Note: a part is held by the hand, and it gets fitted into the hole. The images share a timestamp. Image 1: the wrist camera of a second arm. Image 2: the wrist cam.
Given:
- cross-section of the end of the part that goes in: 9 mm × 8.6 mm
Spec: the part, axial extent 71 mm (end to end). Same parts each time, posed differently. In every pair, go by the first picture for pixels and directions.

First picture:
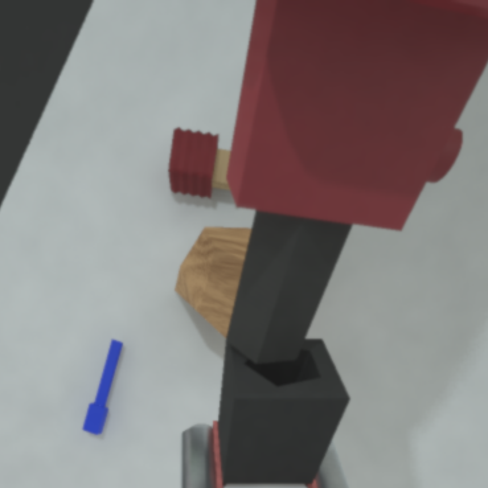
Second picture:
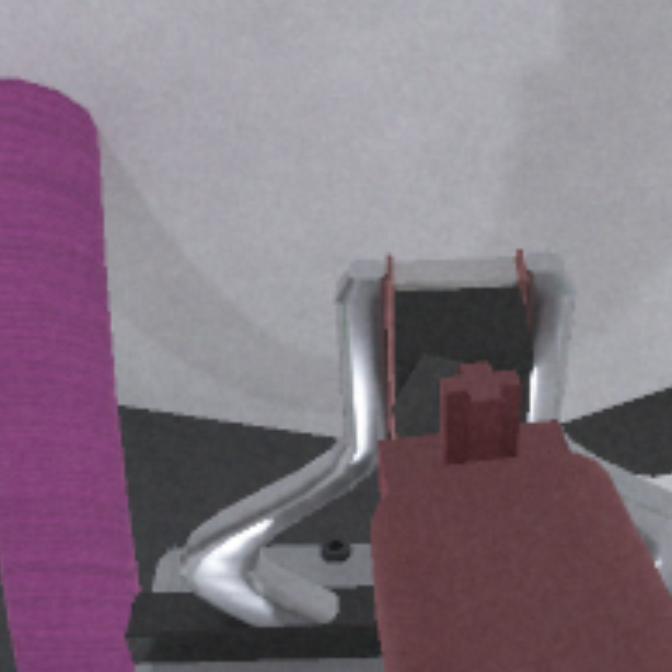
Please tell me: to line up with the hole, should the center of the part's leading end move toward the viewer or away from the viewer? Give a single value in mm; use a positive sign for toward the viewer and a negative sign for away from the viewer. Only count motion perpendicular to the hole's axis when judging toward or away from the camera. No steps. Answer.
2.4
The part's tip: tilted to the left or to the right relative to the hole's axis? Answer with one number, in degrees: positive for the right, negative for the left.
-6.9
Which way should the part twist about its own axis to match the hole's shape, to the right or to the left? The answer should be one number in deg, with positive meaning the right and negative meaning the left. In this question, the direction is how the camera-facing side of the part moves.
-1.1
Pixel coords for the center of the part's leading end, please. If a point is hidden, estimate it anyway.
(262, 345)
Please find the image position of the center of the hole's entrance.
(283, 363)
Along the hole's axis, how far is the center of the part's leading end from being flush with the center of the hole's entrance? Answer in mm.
0.6 mm

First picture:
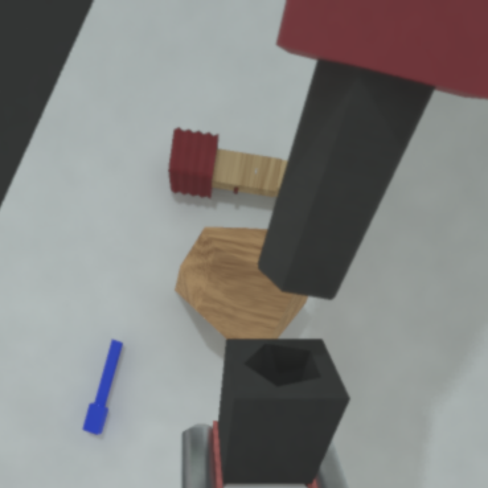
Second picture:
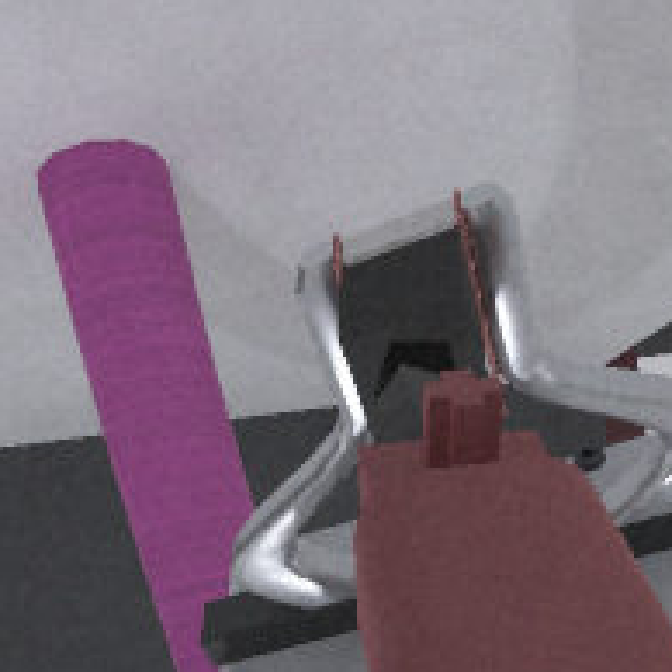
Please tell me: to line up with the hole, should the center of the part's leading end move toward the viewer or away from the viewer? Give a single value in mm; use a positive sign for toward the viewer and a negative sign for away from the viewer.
1.8
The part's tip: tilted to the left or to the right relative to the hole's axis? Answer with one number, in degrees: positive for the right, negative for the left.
-8.8
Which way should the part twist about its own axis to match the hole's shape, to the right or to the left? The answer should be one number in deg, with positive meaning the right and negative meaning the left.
17.1
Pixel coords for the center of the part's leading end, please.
(298, 280)
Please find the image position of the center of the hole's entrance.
(283, 363)
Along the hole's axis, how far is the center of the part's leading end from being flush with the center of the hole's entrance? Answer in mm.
8.8 mm

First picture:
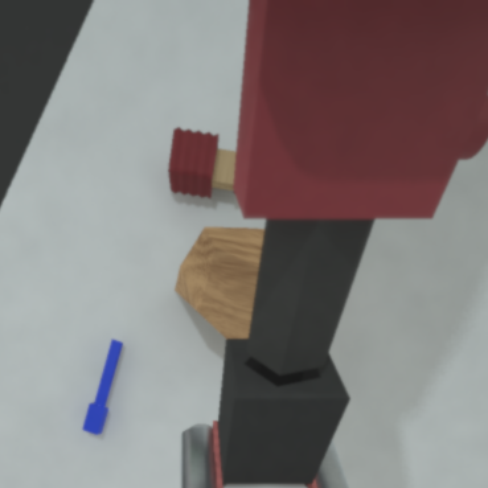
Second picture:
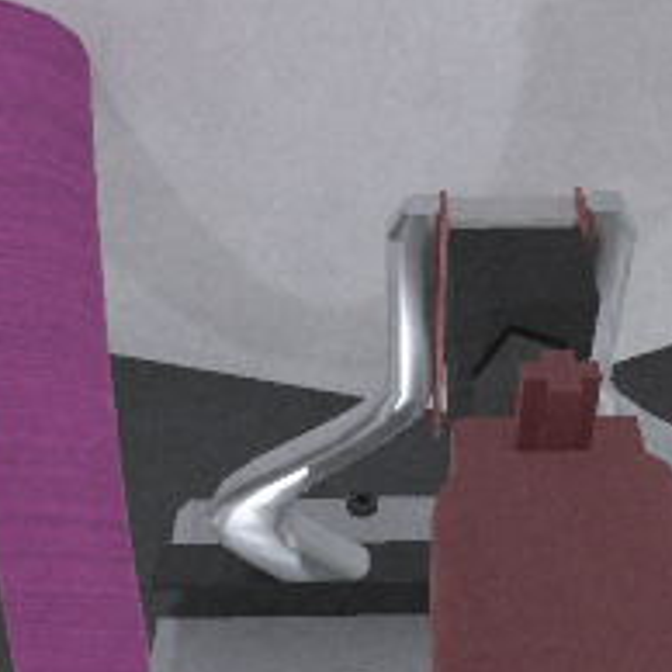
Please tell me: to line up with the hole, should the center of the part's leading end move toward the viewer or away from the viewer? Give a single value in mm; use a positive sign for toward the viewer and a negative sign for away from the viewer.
0.0
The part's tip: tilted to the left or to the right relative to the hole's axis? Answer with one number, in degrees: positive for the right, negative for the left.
0.0
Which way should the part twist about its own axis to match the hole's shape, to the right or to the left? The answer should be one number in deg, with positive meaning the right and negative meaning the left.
0.0
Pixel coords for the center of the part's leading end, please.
(285, 354)
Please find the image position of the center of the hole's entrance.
(283, 363)
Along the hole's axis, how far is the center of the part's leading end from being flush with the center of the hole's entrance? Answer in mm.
1.3 mm

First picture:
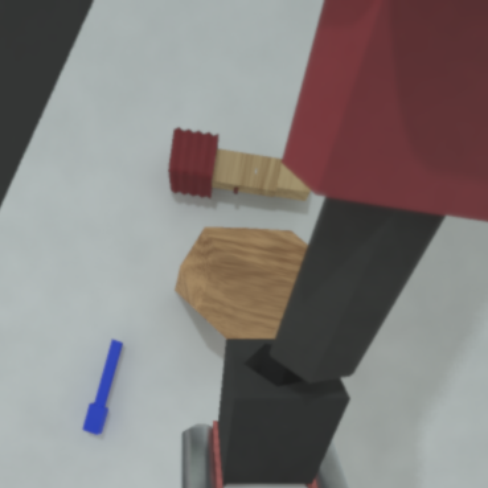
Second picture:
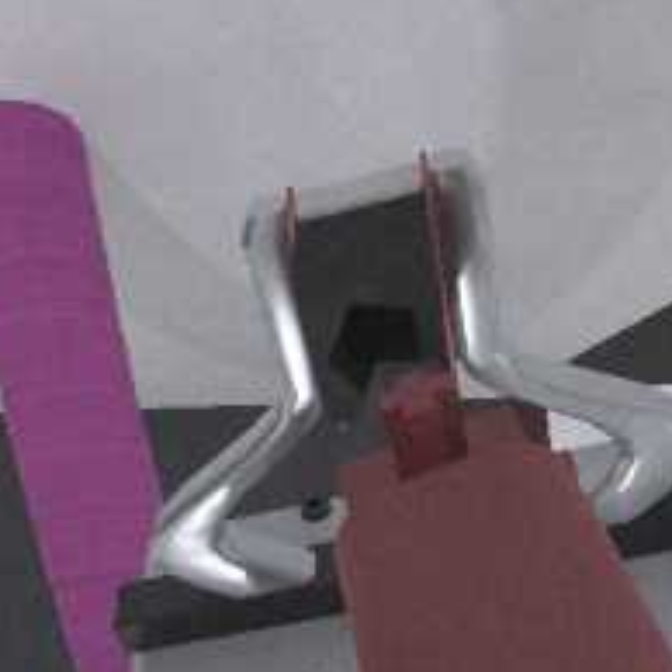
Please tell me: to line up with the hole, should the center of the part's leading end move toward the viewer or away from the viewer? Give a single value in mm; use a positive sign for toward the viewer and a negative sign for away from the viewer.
-3.0
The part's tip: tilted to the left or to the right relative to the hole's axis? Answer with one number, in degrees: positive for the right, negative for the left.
-7.2
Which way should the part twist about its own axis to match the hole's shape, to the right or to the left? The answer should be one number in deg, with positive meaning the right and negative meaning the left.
-4.2
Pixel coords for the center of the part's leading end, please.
(309, 359)
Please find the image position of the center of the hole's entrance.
(283, 363)
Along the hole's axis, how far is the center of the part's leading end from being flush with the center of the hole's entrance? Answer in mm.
2.9 mm

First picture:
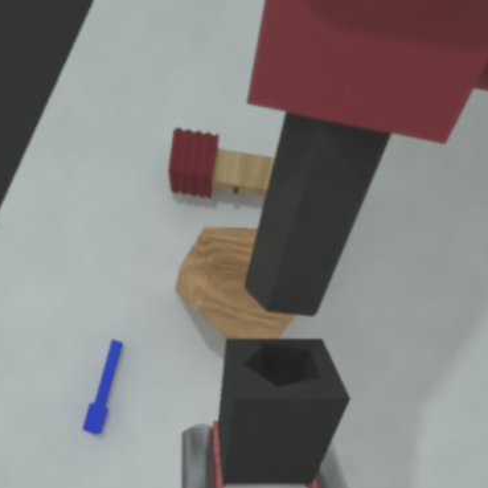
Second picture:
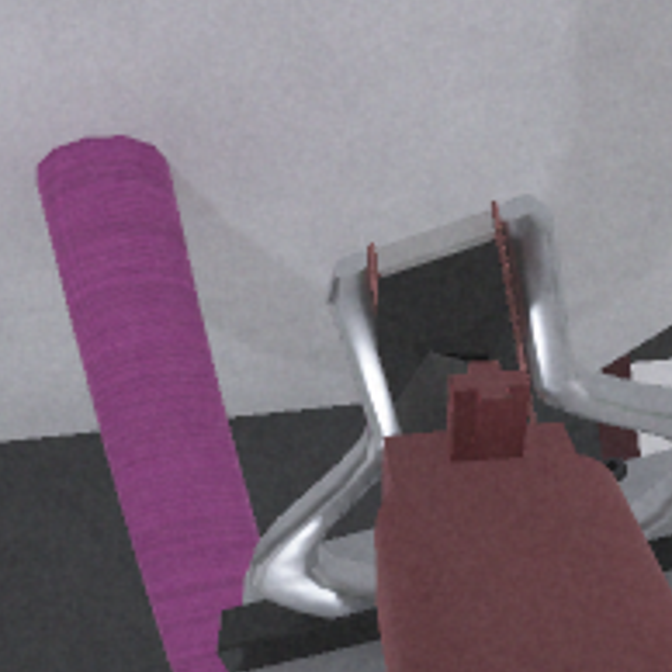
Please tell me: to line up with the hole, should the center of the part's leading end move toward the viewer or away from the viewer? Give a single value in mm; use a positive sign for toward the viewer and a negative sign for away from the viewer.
3.0
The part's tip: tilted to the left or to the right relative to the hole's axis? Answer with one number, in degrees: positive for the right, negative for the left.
-6.6
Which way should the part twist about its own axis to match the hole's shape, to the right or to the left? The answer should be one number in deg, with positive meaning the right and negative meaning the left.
16.0
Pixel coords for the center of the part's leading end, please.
(283, 298)
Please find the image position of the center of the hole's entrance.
(283, 363)
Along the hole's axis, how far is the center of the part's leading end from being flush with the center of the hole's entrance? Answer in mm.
6.3 mm

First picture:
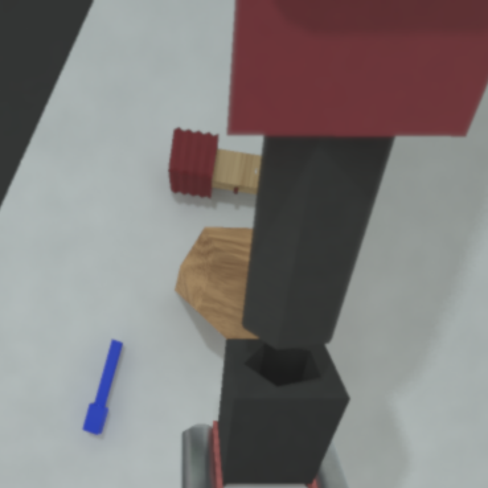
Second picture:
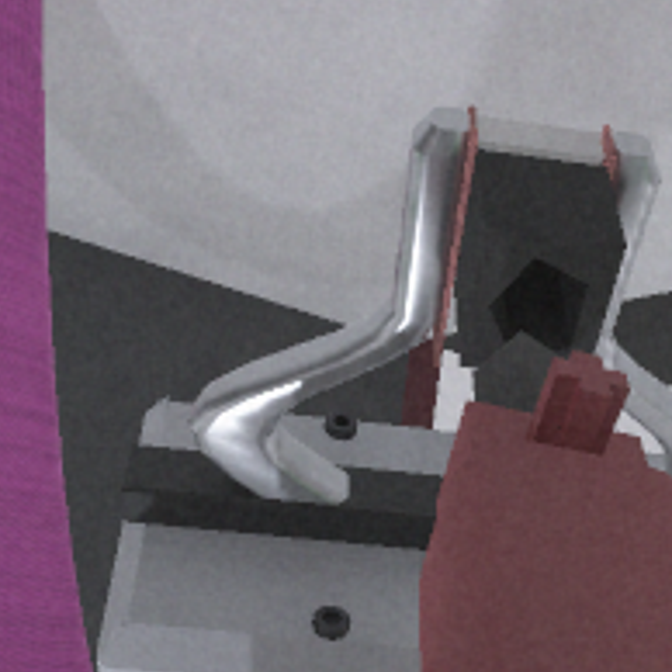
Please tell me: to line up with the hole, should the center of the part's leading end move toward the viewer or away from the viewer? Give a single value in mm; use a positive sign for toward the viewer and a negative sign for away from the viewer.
-3.6
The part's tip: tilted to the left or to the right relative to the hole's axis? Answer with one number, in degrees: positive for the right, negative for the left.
1.1
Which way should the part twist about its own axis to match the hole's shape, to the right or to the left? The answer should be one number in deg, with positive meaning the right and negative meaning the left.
5.6
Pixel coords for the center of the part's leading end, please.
(287, 330)
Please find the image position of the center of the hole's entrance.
(283, 363)
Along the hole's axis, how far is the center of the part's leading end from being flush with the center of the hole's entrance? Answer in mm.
6.1 mm
